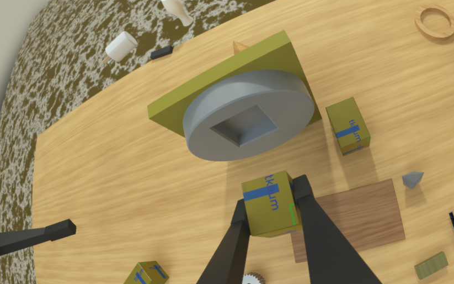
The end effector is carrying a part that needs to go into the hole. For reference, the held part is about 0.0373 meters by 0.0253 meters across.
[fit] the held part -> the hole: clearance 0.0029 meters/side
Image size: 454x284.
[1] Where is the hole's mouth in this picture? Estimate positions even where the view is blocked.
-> [247, 128]
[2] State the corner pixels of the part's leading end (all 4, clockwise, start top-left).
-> [242, 183], [285, 170], [296, 184], [261, 194]
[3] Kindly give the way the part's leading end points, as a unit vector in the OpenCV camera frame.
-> [-0.20, -0.86, 0.47]
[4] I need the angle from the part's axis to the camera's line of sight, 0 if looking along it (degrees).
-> 75°
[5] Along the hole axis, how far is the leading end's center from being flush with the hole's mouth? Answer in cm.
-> 4.18 cm
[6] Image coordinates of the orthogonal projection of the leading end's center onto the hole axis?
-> [267, 187]
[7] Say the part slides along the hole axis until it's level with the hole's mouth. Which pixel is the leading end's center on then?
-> [250, 124]
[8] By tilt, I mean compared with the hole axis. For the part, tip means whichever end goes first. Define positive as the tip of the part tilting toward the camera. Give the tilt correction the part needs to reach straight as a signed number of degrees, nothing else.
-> 2
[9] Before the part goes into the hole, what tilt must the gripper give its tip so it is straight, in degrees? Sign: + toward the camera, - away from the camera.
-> +2°
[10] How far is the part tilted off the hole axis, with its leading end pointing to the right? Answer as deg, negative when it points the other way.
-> +6
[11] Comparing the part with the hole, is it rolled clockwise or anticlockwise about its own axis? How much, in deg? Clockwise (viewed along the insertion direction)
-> clockwise, 4°
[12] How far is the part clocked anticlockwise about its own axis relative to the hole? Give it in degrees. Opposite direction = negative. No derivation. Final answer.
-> -4
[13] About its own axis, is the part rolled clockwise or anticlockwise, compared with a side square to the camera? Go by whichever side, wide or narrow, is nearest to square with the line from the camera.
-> anticlockwise
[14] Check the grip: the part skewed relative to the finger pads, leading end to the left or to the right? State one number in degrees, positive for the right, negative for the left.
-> +6
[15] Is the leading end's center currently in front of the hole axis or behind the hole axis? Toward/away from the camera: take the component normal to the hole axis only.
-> in front
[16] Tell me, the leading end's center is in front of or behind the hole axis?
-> in front
